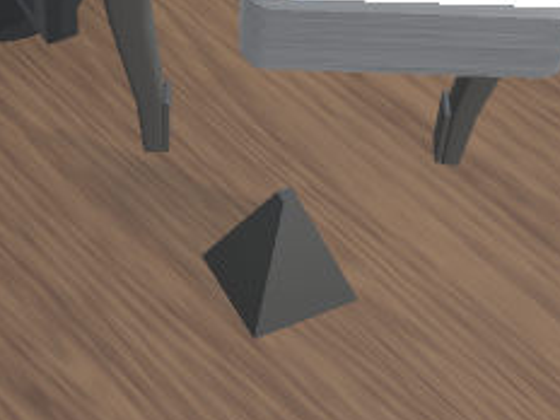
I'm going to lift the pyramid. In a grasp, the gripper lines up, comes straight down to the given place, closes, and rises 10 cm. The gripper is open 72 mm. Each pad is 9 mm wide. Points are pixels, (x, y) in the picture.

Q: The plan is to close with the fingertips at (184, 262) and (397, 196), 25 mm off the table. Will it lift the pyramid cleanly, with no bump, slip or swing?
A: Yes
